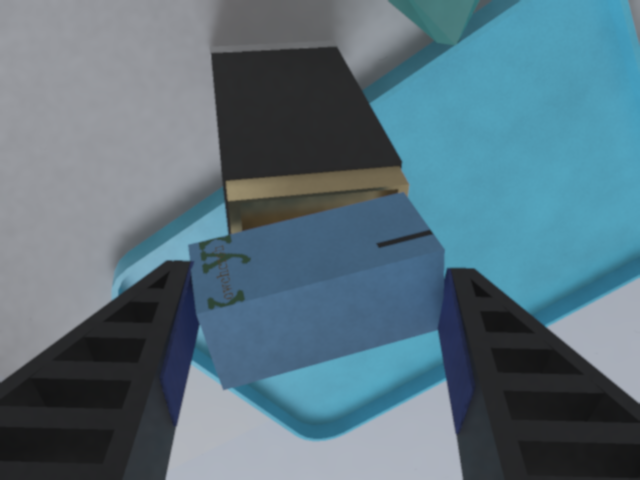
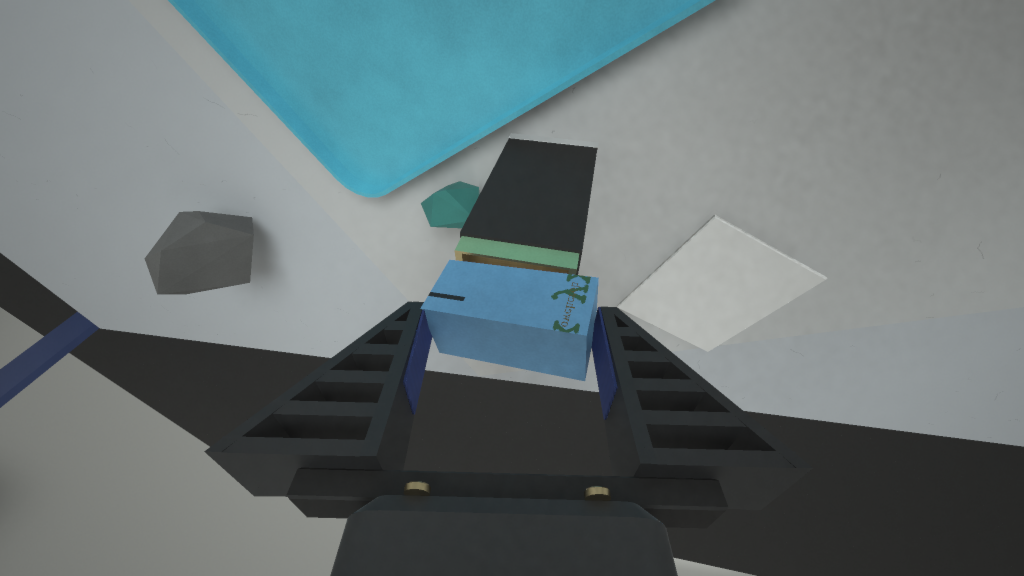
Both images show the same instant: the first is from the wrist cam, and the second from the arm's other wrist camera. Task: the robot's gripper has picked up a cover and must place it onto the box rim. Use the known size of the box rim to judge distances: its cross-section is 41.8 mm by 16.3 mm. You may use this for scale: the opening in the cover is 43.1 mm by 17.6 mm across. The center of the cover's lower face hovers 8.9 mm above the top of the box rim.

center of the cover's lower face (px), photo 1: [304, 256]
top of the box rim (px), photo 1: [320, 221]
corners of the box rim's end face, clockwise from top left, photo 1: [227, 200], [409, 184], [402, 239], [233, 257]
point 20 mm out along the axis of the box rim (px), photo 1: [337, 277]
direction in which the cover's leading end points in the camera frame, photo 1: [-0.25, -0.58, 0.78]
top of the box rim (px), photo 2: [513, 277]
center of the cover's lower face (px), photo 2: [523, 292]
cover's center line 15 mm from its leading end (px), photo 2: [510, 327]
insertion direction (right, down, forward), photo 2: [0.22, -0.69, 0.69]
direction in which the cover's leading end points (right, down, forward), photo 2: [0.29, -0.71, 0.65]
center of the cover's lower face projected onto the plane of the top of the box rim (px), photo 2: [528, 273]
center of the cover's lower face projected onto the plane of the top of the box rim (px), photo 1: [299, 232]
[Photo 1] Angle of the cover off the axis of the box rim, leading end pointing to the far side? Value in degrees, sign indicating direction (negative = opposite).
1
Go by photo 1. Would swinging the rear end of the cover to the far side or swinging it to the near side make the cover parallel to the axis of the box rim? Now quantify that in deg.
1° to the far side
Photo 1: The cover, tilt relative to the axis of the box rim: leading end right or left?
left
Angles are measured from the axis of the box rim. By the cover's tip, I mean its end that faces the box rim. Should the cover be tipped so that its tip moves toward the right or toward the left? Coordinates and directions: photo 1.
Its tip should move toward the right.
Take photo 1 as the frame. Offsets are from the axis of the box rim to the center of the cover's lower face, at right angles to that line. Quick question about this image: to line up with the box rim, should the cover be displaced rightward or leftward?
It should be displaced rightward.
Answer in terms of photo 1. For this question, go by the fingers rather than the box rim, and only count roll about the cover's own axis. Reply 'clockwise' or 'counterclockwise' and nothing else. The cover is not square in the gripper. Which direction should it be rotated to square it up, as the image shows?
clockwise
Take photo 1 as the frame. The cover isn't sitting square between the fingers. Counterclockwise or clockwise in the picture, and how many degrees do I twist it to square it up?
Clockwise, 8°
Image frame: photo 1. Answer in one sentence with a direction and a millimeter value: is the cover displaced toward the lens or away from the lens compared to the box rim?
It is displaced 1.5 mm away from the lens.
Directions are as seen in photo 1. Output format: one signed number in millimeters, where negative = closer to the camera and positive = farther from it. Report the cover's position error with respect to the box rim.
1.5
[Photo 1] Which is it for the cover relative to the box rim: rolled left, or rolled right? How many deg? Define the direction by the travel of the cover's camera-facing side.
7° left
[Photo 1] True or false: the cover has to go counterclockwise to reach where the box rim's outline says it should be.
False.
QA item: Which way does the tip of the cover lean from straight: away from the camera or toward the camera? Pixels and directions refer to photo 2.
The tip leans 3° toward the camera.
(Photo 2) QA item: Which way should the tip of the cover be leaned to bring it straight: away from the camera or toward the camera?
The tip should be leaned 3° away from the camera.
